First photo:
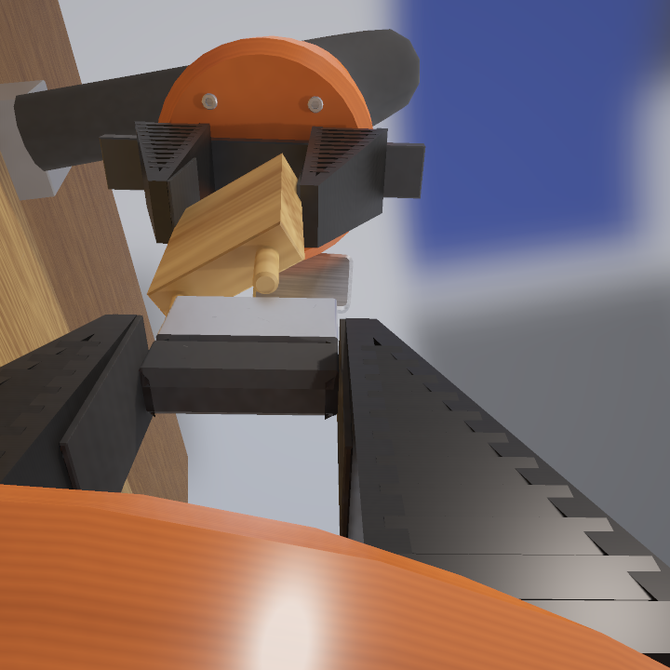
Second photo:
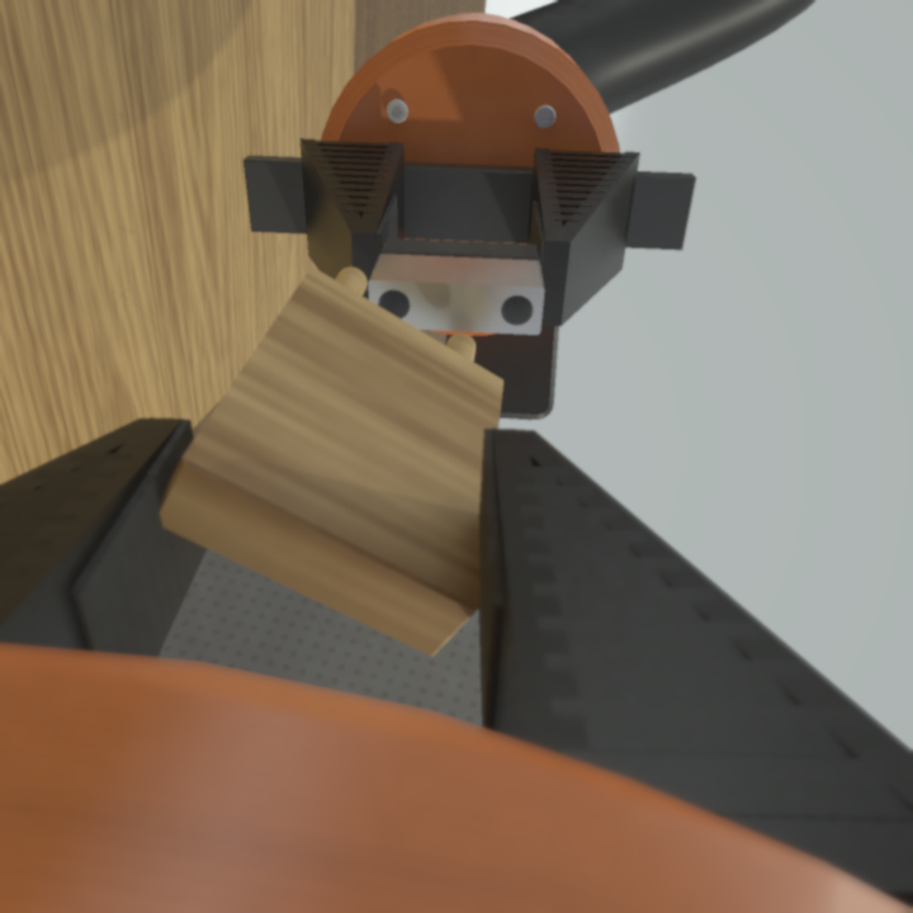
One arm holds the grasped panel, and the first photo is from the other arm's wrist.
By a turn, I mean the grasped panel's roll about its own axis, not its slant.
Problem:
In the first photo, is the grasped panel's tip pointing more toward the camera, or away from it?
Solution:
Toward
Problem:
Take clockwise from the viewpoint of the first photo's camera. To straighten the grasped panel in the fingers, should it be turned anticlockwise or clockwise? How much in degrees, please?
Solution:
Clockwise, 29 degrees
